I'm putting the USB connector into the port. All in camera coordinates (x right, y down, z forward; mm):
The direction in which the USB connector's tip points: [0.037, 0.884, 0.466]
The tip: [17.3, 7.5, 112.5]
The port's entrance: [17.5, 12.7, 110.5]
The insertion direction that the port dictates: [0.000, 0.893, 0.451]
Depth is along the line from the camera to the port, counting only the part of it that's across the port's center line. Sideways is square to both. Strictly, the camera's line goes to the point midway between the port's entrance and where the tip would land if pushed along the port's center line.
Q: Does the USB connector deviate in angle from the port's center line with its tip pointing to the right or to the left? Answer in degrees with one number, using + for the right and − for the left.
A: 2
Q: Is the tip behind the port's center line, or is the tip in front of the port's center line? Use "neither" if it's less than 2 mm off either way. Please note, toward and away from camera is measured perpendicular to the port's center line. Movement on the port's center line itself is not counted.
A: Behind
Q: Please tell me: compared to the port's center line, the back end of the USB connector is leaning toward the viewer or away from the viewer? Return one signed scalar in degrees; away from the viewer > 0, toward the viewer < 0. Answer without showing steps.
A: -1
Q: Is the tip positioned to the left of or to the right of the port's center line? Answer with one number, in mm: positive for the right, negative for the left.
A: -0.9
